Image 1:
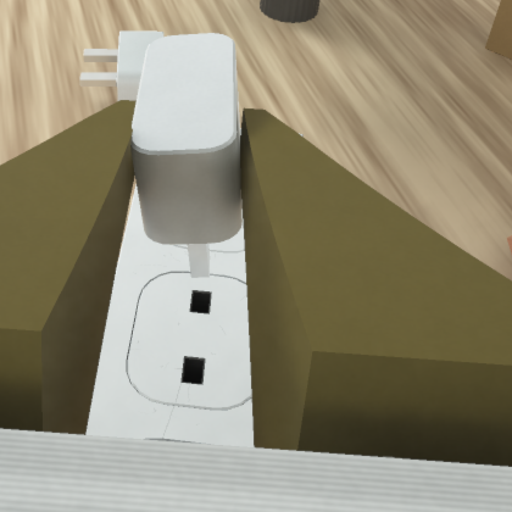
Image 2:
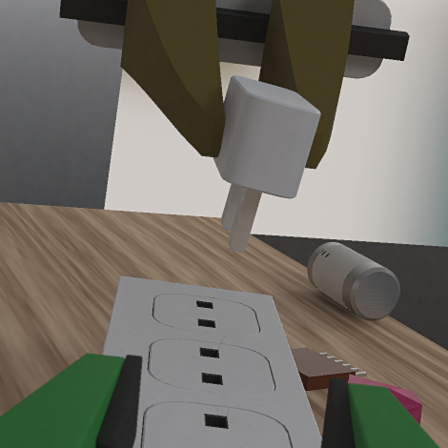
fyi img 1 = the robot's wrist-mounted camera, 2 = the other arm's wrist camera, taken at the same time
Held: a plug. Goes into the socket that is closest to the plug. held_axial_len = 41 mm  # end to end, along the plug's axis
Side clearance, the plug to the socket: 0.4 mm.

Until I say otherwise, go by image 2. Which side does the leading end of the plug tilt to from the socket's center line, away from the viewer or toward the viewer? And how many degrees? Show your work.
If it were straight, the plug would be seen about 79° from end-on
It's seen about 77° from end-on
Its back end leans 79 - 77 = 2° toward the viewer, so its leading end points away from the viewer
So: Away, 2 degrees
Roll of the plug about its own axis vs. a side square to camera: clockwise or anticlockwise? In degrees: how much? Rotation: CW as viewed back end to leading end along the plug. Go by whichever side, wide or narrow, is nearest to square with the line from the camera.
Anticlockwise, 10 degrees
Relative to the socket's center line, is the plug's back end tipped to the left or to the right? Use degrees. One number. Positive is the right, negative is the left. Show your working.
Leading end at (231, 237)
30 mm back along its center line: (262, 131)
If it were straight, that would be at (247, 128)
The difference has a component of 15.0 px to the right
At about 3.76 px/mm, that's 15.0 / 3.76 = 4.0 mm
Its back end leans asin(4.0 / 30) = 8° that way, so its leading end points to the left
So: +8
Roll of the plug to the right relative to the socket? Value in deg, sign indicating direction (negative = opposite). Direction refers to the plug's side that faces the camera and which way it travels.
+3
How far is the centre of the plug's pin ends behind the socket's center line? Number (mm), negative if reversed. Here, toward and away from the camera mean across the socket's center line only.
-0.8
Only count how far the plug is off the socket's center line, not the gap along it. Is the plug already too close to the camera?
Yes
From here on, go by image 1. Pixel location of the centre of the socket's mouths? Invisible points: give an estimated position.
(197, 334)
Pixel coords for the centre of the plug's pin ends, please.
(202, 235)
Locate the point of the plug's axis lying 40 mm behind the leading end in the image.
(187, 89)
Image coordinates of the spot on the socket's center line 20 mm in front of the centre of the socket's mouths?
(200, 284)
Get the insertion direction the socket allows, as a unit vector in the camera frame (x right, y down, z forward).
[-0.03, 0.78, 0.62]
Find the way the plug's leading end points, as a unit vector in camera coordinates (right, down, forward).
[0.10, 0.82, 0.57]
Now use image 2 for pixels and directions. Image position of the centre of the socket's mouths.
(210, 365)
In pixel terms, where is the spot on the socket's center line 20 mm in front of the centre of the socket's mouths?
(221, 295)
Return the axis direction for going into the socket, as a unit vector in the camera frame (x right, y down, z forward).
[-0.14, 0.98, 0.12]
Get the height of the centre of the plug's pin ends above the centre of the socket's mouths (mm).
36.4 mm
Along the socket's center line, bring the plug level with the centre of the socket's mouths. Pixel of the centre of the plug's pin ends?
(212, 366)
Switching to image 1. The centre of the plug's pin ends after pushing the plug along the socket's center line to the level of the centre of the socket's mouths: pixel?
(195, 331)
